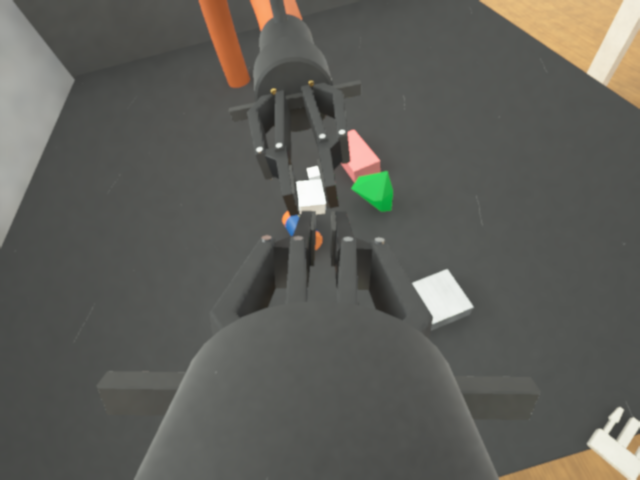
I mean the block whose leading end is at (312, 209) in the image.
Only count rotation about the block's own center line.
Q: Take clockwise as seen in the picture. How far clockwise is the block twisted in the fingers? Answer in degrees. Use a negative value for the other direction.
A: 9

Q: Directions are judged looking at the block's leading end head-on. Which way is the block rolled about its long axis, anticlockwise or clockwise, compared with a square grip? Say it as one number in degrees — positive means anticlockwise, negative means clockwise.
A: -9

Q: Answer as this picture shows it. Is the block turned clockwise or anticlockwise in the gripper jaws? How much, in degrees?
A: 9° clockwise
